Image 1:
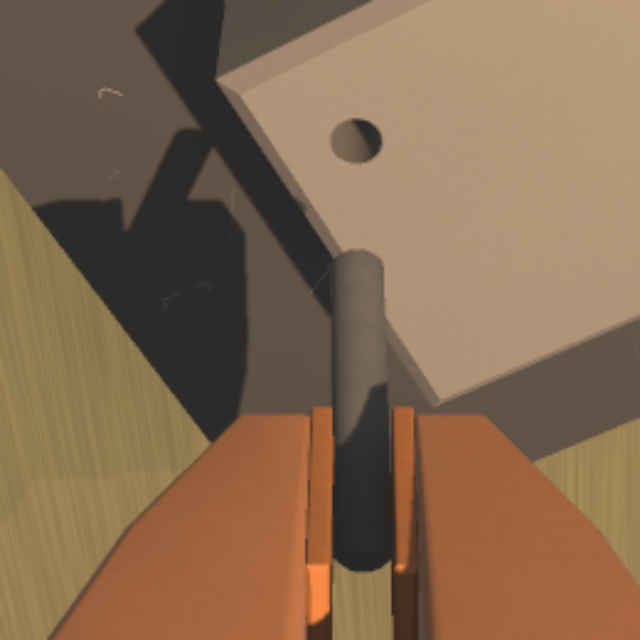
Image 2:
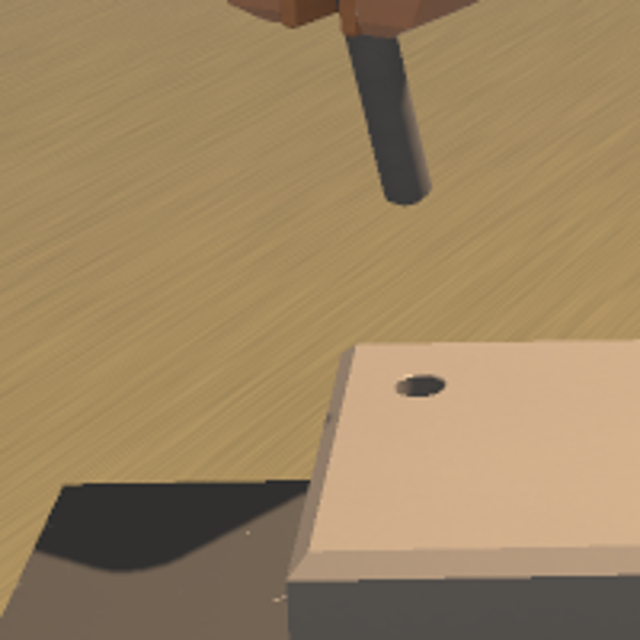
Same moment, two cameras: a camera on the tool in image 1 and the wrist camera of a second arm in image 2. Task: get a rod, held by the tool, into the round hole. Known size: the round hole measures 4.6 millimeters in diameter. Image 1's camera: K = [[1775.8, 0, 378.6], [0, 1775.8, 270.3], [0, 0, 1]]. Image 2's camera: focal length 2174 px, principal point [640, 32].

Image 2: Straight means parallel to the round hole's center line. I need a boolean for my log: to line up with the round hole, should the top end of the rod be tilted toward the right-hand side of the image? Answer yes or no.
yes
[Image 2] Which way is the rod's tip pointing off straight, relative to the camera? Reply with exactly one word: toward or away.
away
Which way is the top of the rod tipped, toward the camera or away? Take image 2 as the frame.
toward
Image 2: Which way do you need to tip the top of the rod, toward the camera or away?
away
